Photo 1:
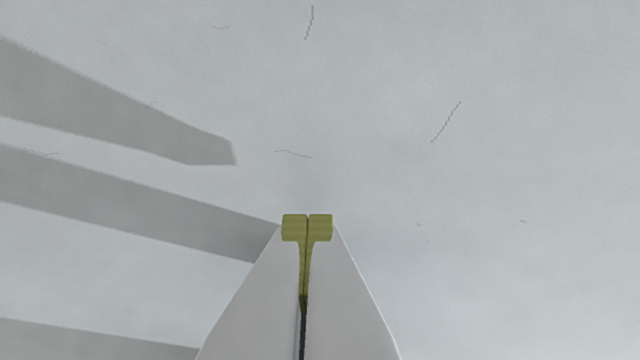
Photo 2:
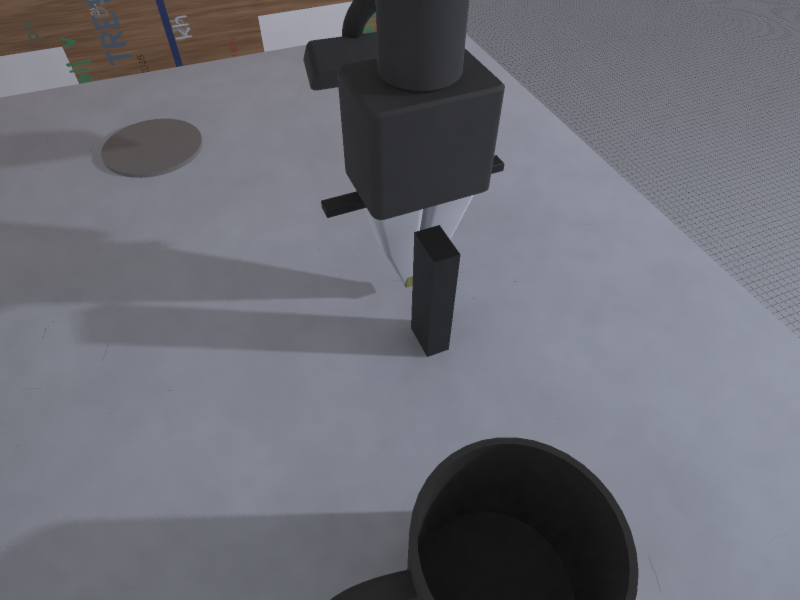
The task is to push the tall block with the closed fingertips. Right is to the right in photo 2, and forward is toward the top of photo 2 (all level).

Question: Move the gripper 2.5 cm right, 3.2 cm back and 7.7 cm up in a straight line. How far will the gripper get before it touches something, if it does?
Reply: About 4.0 cm
